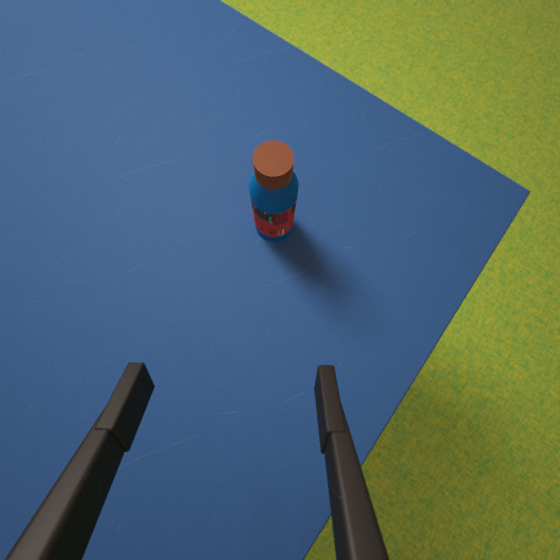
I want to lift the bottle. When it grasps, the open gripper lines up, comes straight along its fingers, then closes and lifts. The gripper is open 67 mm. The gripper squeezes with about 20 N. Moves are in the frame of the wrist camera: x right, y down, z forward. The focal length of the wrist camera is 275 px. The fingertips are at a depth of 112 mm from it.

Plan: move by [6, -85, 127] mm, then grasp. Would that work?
No

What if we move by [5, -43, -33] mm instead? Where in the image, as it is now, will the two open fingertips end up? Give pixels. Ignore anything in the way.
[114, 262] and [347, 266]

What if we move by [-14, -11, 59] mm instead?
[172, 324] and [280, 326]
